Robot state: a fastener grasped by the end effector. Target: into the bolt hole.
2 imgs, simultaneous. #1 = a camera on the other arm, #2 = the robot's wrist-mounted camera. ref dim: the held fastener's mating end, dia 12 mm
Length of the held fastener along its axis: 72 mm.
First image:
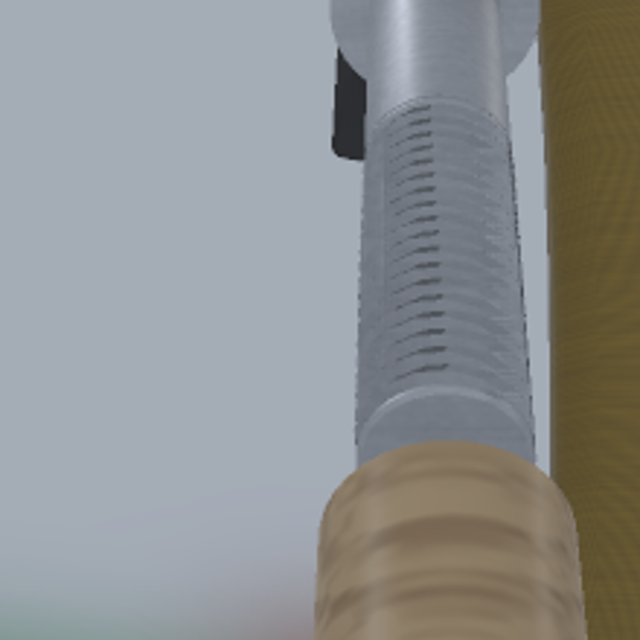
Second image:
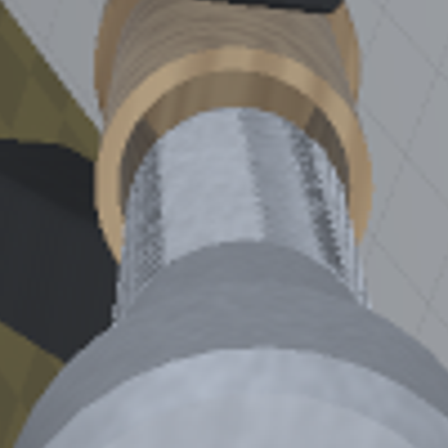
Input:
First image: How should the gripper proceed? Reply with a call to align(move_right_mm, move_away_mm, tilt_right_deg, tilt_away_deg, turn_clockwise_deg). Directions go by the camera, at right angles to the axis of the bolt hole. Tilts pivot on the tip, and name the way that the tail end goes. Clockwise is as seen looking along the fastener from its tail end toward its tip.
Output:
align(0.0, 0.0, 0, 0, 0)
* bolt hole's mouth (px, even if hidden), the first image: (447, 541)
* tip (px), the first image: (445, 461)
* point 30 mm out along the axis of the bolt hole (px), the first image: (440, 261)
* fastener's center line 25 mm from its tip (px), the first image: (440, 242)
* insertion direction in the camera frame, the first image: [0.00, 0.52, -0.85]
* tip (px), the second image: (235, 211)
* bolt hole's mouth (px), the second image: (234, 185)
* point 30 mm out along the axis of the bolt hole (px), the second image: (241, 302)
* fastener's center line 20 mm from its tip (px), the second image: (240, 291)
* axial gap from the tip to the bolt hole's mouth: 0.0075 m
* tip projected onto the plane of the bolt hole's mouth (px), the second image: (234, 185)
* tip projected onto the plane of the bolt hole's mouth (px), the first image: (447, 541)

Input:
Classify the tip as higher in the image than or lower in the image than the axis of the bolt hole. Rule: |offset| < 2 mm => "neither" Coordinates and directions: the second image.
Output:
neither

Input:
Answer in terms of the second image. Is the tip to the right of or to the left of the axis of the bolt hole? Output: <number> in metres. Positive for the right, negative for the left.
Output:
0.0000
